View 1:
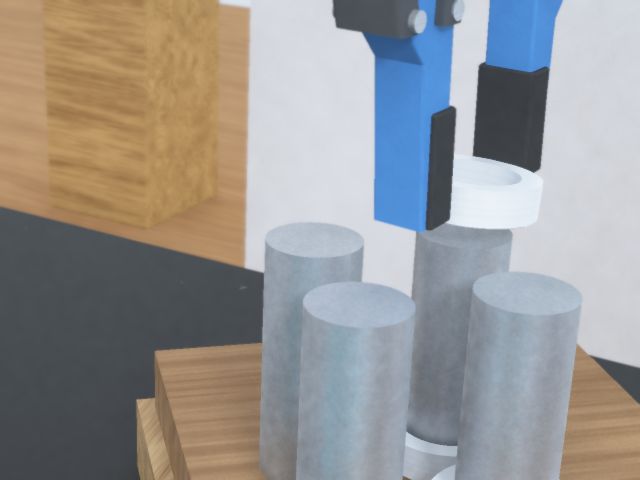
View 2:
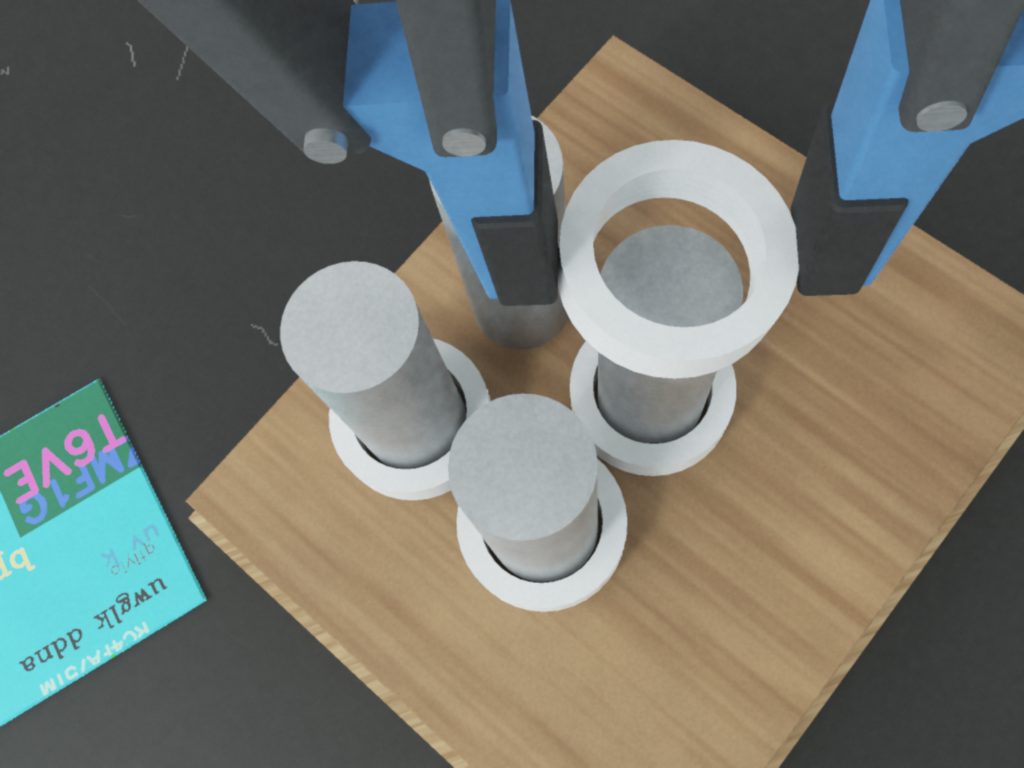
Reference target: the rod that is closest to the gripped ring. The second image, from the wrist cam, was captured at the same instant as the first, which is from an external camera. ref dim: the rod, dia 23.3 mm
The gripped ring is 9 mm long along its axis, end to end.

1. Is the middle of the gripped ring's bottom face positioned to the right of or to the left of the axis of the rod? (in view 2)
left

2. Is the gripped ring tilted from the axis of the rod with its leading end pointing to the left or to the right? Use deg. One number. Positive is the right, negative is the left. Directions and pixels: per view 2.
-5.6

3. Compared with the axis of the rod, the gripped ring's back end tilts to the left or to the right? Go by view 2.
right

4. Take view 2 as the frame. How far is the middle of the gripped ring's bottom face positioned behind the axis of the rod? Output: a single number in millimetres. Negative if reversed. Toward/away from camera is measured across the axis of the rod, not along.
0.5

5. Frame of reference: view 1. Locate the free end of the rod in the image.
(464, 231)

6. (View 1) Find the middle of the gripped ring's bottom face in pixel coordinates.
(463, 207)

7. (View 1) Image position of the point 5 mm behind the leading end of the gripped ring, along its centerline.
(466, 187)

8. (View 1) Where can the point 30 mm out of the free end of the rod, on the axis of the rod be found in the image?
(475, 111)

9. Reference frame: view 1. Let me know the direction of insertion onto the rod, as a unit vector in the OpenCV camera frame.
[-0.04, 0.93, 0.36]

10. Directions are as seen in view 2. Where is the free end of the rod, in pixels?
(670, 289)

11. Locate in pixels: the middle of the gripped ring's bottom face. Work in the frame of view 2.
(669, 270)

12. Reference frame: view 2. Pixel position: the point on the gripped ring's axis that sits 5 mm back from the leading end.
(674, 257)

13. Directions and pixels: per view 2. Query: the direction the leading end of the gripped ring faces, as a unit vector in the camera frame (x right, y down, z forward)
[-0.01, 0.29, 0.96]

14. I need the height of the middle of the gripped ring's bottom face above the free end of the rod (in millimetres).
6.1

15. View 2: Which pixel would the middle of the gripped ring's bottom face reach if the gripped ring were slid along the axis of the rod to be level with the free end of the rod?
(666, 286)

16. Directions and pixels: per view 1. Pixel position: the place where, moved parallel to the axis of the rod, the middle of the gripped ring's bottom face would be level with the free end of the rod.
(461, 231)

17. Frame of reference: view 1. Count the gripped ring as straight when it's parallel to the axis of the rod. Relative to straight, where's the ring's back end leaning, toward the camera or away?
It's leaning away from the camera.

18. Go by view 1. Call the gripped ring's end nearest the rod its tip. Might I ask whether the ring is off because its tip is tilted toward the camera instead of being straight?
Yes
